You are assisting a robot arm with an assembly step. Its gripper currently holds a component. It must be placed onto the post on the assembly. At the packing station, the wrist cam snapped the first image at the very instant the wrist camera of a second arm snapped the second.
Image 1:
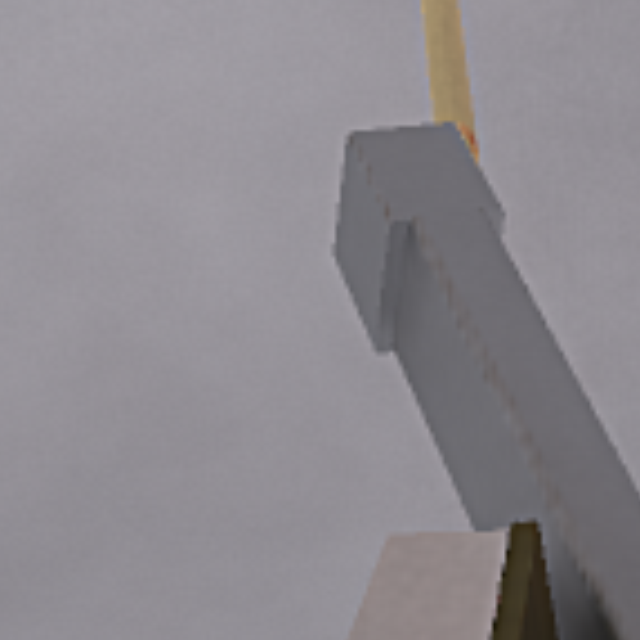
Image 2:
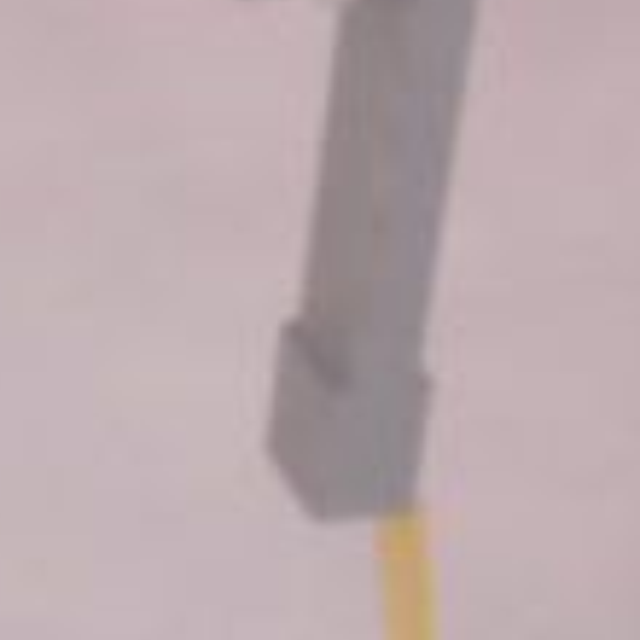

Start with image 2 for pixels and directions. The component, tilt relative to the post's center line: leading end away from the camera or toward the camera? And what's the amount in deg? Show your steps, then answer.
If it were straight, the component would be seen about 52° from end-on
It's seen about 60° from end-on
Its rear end leans 60 - 52 = 8° away from the camera, so its leading end points toward the camera
Answer: 8° toward
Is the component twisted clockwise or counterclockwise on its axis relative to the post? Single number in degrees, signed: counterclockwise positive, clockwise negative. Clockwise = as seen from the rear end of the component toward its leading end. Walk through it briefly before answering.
Across its leading end, its midline runs from [286, 488] to [387, 479]
Matched to the post, that would run from [293, 495] to [380, 472]
So it's rolled about 15° clockwise
Answer: -15
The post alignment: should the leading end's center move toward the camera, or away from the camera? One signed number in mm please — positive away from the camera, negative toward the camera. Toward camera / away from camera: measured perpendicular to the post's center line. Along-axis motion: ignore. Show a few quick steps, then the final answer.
Image 2: leading end at [337, 483], post at [396, 496]
Image 1: leading end at [393, 188], post at [457, 156]
Let g be the gap along the axis, d the offset away from image 2's camera, and s the offset to the right in image 2
s ≈ -4.1 mm
In image 2 it looks 1.2 mm out along the axis: 0.78 g + 0.62 d + 0.01 s = 1.2
In image 1 it looks 1.5 mm out along the axis: 0.6 g - 0.68 d + 0.41 s = 1.5
Solving: g = 3.1 mm, d = -1.9 mm
Answer: 1.9
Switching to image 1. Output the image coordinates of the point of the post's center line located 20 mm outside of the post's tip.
[481, 356]
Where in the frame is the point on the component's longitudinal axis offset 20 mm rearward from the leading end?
[487, 377]
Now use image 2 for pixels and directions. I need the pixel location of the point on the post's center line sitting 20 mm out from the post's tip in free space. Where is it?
[379, 262]
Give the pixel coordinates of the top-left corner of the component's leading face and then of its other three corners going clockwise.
[261, 451], [361, 443], [414, 516], [312, 526]
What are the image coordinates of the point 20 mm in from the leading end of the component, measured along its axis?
[375, 225]
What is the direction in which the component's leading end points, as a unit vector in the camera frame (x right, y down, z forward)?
[-0.15, 0.82, 0.55]
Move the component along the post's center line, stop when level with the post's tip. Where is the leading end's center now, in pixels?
[340, 517]
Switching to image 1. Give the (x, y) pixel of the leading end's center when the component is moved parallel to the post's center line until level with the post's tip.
[391, 160]
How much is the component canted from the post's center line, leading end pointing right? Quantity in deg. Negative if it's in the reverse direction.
-14
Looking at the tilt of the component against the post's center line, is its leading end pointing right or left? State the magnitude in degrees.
14° left
